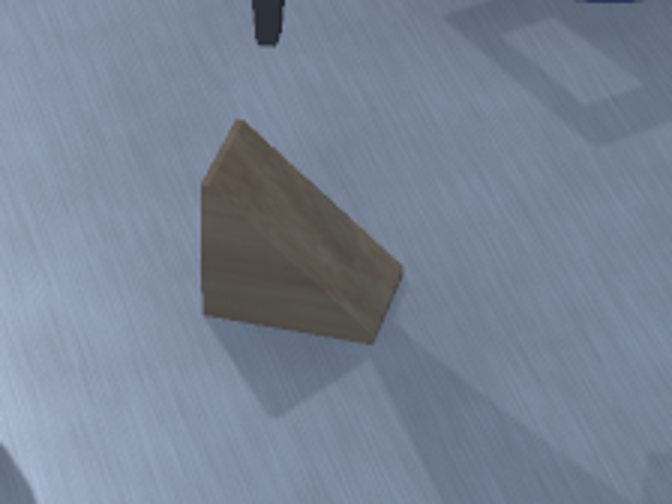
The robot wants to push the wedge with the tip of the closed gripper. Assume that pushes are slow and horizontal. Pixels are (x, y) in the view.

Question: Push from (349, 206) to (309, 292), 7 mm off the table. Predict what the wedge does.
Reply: It slides, and turns clockwise by about 45° (seen from above).
